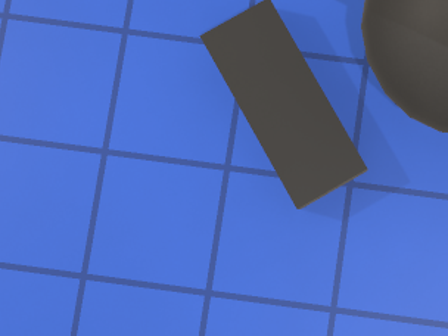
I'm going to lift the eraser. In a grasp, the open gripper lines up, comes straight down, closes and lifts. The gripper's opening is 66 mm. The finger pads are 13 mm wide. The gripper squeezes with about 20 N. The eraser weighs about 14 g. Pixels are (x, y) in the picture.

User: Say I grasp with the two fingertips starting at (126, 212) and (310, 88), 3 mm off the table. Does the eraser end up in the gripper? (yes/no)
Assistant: no
